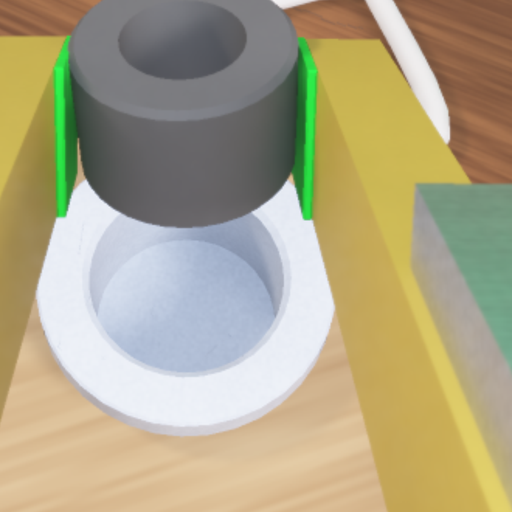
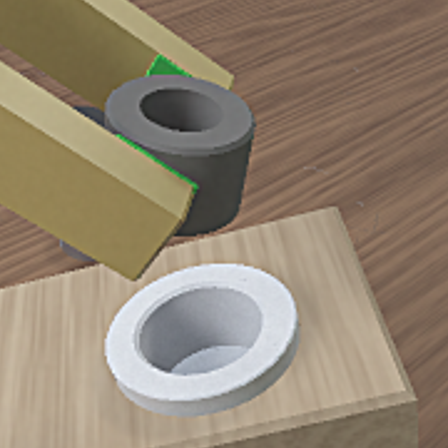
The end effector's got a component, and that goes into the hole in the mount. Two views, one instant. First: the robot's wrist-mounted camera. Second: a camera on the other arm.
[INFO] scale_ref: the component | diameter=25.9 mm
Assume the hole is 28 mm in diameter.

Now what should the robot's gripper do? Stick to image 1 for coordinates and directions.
Tilt the component's tail end 3 deg to the right and 19 deg toward the viewer, pivoting on its leading end. Shift the component 2.6 mm toward the viewer. Then push it straight in.
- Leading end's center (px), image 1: [188, 149]
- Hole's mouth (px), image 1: [186, 274]
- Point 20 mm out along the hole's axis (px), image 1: [187, 216]
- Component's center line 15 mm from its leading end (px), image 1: [183, 51]
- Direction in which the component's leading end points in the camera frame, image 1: [0.03, 0.77, 0.64]
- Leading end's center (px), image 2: [172, 193]
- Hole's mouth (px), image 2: [199, 325]
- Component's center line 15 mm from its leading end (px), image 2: [180, 119]
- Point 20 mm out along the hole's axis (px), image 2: [177, 253]
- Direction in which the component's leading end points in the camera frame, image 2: [-0.13, 0.66, 0.74]
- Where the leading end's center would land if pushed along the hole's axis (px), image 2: [210, 325]
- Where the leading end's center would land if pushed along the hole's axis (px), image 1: [187, 257]
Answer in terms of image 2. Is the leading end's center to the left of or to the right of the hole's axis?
Right
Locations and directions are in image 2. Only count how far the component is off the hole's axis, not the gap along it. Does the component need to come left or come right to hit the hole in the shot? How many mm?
Left, 2.4 mm
